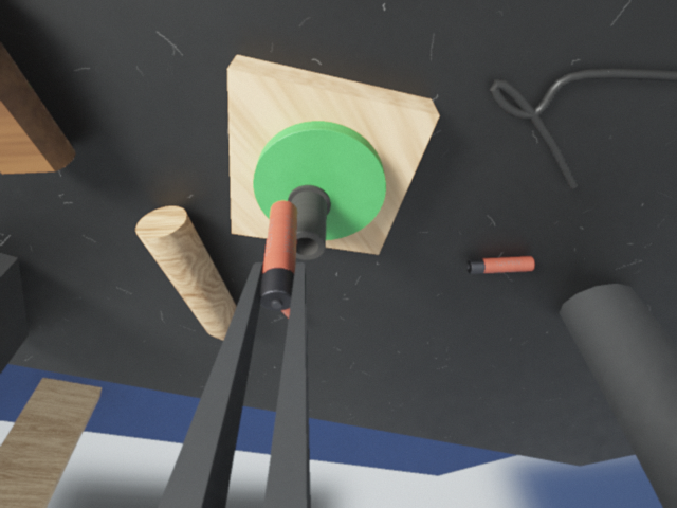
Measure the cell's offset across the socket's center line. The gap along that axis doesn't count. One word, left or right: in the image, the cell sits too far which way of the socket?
left

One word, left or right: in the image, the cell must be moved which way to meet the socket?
right

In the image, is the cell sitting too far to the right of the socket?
No

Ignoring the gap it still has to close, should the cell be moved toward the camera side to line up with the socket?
No

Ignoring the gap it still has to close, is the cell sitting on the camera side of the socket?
Yes

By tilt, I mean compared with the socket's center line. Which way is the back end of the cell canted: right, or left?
It's canted right.

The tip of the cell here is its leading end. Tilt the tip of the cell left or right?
Right

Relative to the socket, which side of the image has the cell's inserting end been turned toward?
Left
